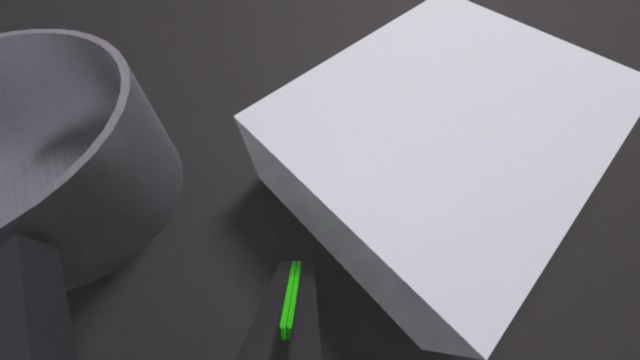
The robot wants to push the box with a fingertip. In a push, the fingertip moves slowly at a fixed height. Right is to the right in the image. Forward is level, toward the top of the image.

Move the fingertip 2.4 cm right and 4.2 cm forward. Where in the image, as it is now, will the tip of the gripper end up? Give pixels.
(344, 184)

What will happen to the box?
It slides, and turns clockwise by about 5° (seen from above).
